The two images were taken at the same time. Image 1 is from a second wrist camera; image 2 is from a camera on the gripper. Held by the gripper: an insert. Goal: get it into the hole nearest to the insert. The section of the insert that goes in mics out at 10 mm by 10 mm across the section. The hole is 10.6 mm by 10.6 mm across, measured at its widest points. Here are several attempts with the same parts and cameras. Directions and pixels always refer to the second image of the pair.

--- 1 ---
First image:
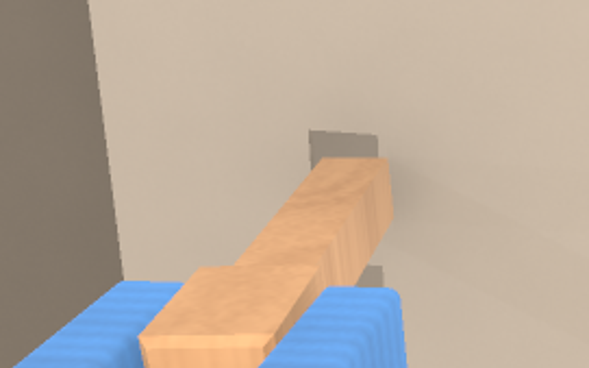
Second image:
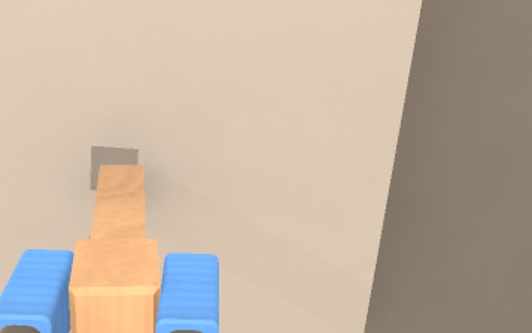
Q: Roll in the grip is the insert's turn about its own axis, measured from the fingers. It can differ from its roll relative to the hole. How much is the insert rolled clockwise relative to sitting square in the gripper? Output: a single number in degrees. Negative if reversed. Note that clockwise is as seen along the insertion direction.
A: 0
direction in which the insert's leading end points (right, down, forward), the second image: [-0.06, -0.36, 0.93]

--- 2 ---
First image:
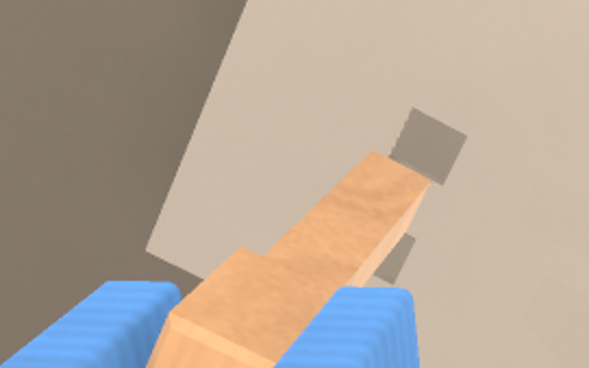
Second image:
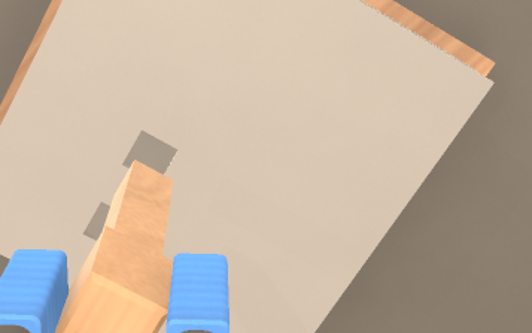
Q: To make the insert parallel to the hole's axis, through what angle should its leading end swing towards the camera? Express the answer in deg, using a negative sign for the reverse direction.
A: 0
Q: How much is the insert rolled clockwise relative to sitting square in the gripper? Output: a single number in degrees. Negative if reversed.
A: 29
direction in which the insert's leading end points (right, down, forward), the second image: [0.03, -0.36, 0.93]
